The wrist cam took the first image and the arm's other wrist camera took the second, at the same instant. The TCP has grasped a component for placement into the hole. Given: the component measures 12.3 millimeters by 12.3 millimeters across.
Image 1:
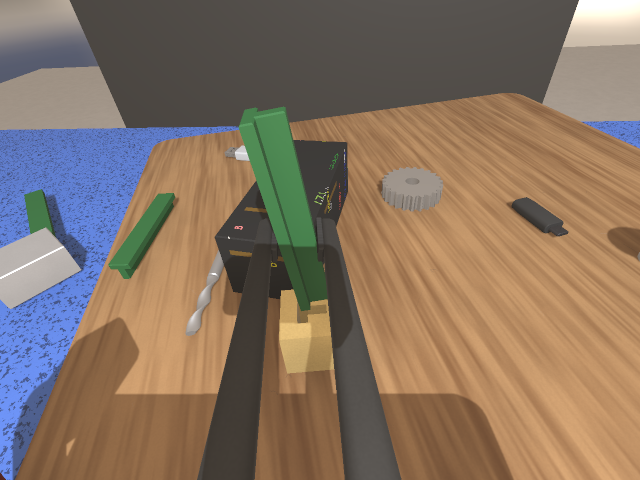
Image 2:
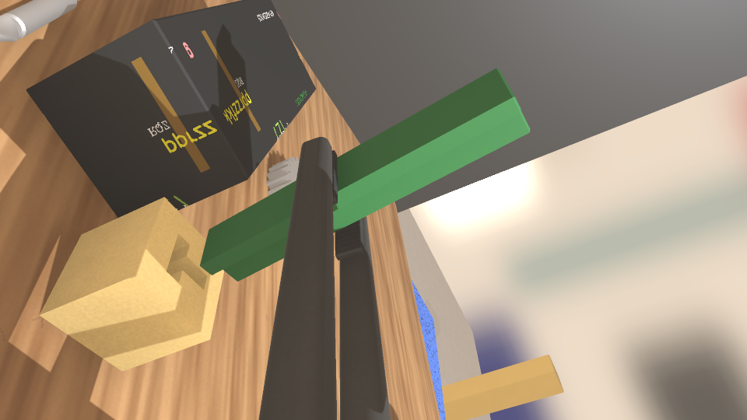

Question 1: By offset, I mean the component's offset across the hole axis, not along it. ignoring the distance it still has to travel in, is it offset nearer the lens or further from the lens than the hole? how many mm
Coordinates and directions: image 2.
further from the lens, 1.3 mm
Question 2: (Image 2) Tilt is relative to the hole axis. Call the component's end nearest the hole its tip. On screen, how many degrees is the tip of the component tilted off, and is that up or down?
5°, down
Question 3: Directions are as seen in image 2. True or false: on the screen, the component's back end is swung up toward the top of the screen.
True
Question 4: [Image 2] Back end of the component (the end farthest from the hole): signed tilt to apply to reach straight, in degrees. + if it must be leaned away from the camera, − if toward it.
4°
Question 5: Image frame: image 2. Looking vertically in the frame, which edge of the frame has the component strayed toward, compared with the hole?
The bottom edge
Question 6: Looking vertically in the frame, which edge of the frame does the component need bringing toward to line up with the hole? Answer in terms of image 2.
The top edge
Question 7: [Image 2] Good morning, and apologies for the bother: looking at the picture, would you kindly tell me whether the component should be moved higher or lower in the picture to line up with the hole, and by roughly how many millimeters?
Higher, by 1.6 mm
